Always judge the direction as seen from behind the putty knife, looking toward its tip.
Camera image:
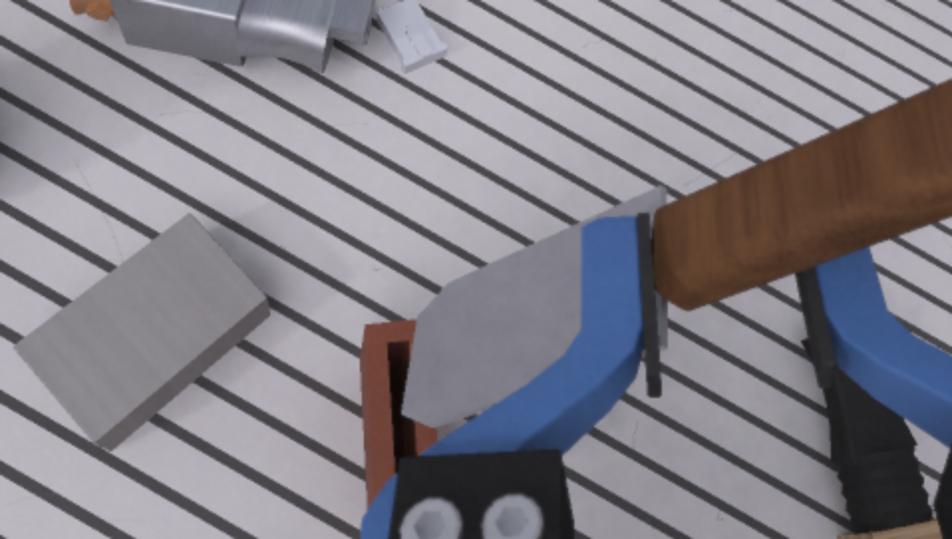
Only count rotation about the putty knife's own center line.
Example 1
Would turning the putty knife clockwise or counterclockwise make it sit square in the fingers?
Counterclockwise
